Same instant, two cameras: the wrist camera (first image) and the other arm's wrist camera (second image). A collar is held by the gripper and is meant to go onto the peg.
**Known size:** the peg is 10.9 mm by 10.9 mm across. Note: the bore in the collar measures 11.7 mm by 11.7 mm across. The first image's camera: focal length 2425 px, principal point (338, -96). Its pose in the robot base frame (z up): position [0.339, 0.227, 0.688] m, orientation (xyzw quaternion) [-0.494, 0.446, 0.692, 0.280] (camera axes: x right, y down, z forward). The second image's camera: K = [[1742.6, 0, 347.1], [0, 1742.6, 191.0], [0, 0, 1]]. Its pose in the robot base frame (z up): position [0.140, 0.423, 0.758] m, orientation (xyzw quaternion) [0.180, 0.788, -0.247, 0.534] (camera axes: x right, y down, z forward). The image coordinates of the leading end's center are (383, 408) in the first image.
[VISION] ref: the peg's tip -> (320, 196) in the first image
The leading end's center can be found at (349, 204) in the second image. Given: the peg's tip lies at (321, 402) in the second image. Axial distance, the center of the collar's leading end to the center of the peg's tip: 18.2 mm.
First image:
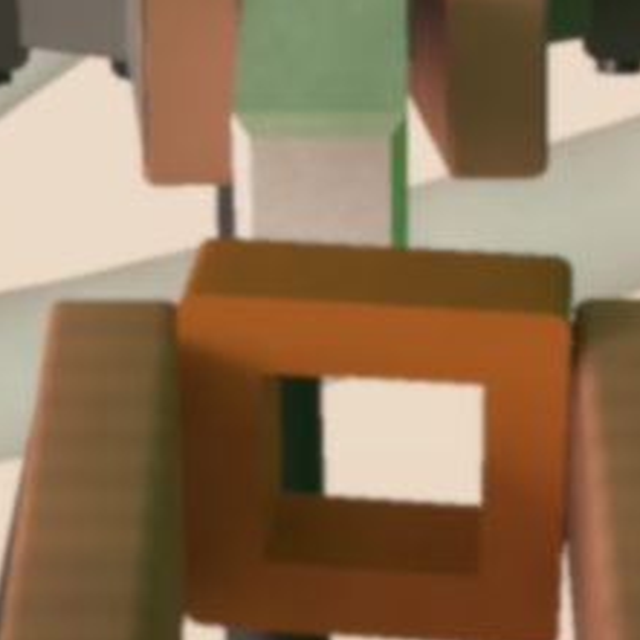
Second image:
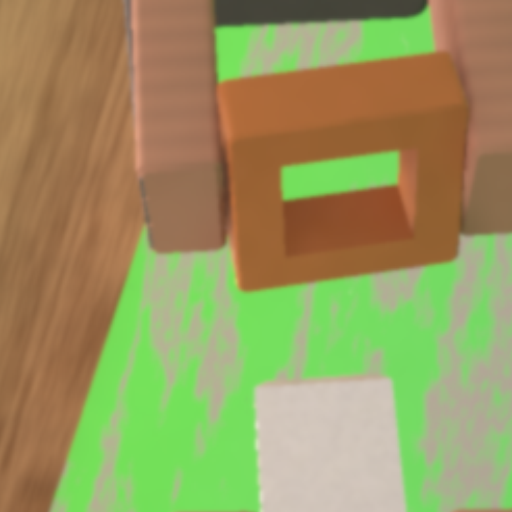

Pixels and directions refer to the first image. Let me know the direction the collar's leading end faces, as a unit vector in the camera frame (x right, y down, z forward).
[0.12, -0.33, 0.94]
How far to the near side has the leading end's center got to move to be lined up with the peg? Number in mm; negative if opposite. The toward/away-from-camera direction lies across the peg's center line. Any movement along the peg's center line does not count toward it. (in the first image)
2
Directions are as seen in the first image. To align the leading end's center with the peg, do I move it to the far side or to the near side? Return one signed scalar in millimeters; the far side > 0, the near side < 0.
-2
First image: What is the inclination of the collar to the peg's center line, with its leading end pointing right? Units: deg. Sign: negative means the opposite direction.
6.2
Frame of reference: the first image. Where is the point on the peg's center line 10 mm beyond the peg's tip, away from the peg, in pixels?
(317, 294)
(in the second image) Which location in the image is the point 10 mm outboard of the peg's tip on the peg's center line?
(312, 297)
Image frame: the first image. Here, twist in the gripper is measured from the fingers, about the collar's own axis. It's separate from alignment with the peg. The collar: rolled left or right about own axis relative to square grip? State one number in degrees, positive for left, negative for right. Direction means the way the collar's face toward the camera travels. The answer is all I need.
-0.4
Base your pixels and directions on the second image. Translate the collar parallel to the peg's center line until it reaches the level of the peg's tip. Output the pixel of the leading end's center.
(368, 389)
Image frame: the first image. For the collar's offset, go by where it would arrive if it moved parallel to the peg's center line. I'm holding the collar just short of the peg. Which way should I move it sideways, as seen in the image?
Left.
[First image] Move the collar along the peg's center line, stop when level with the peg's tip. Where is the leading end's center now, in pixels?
(382, 218)
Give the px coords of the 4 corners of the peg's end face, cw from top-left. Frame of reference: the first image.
(249, 138), (390, 137), (390, 252), (253, 253)
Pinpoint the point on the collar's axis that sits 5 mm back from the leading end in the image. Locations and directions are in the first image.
(374, 456)
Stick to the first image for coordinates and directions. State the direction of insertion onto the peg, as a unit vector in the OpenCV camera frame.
[0.01, -0.47, 0.88]
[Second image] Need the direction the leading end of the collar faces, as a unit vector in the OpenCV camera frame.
[0.19, 0.72, -0.66]
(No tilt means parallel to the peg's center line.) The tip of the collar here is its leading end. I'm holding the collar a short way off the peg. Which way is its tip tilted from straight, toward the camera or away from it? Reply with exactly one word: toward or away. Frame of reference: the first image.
away
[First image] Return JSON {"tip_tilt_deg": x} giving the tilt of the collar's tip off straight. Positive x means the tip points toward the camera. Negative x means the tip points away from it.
{"tip_tilt_deg": -8.2}
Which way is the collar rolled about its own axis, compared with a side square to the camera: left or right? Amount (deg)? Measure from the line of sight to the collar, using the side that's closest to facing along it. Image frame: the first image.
Left, 9.2 degrees
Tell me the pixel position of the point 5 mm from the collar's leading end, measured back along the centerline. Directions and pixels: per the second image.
(339, 163)
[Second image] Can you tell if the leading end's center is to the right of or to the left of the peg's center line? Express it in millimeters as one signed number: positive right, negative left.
4
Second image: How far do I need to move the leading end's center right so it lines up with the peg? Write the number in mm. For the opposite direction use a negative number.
-4
